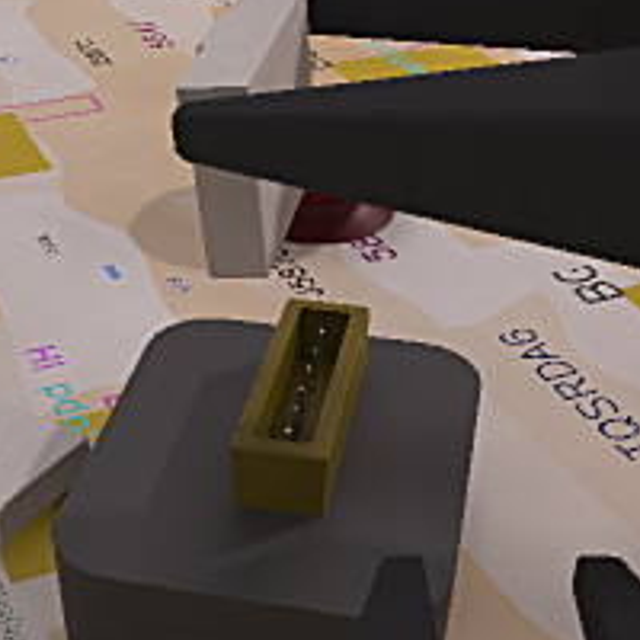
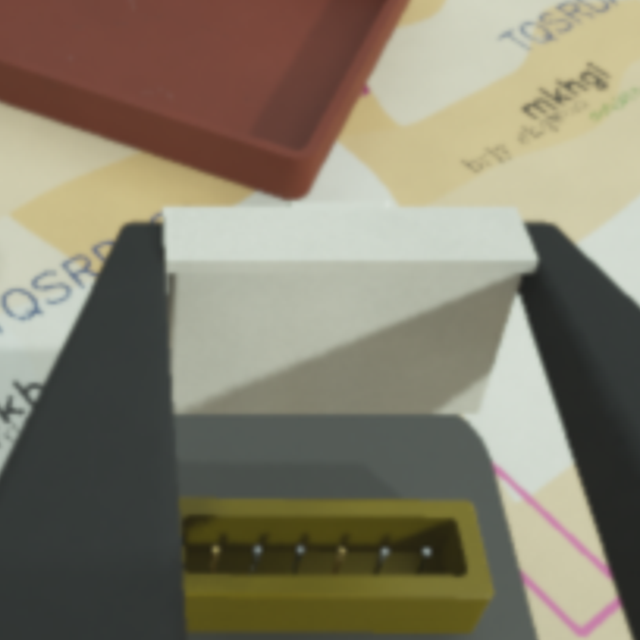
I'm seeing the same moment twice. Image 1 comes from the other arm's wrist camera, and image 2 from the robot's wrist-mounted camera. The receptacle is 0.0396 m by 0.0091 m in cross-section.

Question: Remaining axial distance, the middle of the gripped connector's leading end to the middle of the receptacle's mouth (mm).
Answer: 29.2 mm
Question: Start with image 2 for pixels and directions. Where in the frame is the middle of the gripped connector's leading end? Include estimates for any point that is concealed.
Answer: (318, 390)
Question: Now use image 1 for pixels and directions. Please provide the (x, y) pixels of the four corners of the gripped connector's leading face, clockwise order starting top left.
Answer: (266, 157), (318, 156), (268, 280), (207, 279)
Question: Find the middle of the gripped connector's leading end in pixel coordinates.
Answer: (267, 213)
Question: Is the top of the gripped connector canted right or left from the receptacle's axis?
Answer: left
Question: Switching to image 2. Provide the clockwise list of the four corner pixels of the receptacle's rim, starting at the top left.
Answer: (181, 515), (456, 517), (469, 576), (183, 574)
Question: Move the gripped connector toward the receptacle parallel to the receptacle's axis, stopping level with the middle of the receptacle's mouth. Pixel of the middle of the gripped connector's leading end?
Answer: (290, 506)
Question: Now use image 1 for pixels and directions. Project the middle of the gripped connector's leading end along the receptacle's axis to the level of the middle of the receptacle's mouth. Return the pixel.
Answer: (265, 379)
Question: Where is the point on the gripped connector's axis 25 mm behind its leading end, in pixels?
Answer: (248, 39)
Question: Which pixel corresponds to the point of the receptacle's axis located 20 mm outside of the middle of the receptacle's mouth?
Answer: (309, 261)
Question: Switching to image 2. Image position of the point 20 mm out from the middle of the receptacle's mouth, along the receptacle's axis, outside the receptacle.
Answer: (345, 470)
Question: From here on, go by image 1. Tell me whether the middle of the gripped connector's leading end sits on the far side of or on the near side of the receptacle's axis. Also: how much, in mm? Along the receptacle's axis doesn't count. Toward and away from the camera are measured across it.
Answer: near side, 2.8 mm
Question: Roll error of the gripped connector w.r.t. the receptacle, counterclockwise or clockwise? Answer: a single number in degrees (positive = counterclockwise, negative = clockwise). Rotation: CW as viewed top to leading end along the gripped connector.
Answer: 0
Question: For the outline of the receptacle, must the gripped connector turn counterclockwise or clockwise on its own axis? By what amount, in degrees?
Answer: 0°
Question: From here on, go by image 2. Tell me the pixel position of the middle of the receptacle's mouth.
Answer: (322, 545)
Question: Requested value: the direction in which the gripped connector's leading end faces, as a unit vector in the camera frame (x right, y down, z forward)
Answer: [0.00, 0.77, 0.64]
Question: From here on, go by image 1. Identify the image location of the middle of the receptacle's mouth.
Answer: (305, 370)
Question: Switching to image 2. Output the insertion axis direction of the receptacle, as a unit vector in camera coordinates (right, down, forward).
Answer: [-0.01, 0.69, 0.72]
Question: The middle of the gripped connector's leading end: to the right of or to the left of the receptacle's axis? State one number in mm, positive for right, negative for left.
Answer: -5.8
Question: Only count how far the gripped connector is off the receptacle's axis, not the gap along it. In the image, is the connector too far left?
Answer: Yes
